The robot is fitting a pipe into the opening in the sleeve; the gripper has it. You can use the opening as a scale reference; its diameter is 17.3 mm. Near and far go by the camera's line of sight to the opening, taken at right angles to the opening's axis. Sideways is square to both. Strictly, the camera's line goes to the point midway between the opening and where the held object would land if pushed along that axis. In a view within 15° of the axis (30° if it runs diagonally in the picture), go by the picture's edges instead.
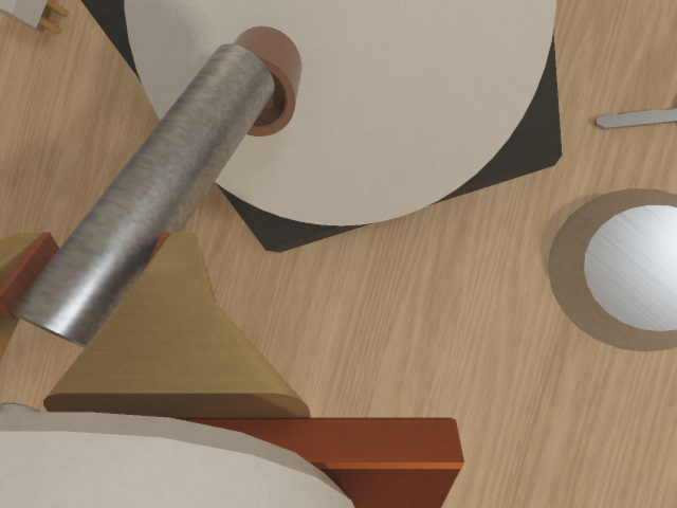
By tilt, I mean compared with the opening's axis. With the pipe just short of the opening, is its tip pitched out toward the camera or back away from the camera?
Out toward the camera

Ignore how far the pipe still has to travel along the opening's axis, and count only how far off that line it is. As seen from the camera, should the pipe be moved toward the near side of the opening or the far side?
far

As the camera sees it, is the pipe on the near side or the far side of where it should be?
the near side

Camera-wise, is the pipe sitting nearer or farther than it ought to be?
nearer

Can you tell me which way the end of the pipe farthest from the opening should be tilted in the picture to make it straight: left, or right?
Right

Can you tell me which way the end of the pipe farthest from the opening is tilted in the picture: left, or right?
Left

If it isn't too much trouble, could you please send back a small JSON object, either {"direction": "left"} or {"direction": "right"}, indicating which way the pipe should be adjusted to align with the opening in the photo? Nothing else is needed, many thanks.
{"direction": "right"}

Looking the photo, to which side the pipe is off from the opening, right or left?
Left

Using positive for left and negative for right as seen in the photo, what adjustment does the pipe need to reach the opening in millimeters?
-4.6 mm
